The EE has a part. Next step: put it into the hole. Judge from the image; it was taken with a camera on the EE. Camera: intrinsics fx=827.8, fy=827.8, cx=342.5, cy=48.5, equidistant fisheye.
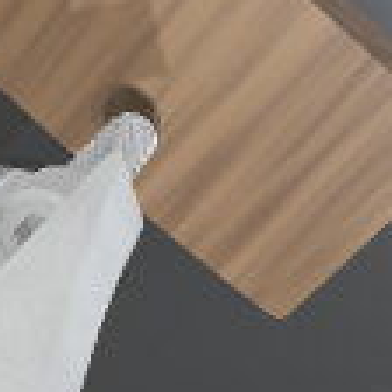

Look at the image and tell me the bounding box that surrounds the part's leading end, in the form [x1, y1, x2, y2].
[108, 111, 157, 159]

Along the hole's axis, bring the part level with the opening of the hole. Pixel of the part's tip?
(142, 123)

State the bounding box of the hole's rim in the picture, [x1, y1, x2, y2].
[99, 90, 152, 142]

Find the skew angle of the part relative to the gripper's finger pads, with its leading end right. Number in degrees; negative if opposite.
0

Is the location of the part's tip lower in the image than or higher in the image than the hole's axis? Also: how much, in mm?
lower, 1.6 mm

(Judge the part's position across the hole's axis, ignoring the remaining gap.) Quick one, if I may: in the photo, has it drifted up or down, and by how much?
Down, 1.6 mm

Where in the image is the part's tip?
(132, 136)

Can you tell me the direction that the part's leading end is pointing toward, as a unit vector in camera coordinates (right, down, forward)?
[0.06, -0.24, 0.97]

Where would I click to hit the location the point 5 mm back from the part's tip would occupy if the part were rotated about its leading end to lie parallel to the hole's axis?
(126, 144)

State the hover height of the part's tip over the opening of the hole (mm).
8.2 mm

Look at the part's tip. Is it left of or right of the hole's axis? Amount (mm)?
right, 4.1 mm

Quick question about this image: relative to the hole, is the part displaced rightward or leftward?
It's displaced rightward.

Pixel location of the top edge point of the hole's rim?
(123, 89)

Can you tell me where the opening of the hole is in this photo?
(125, 116)

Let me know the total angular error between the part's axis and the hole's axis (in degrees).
1°
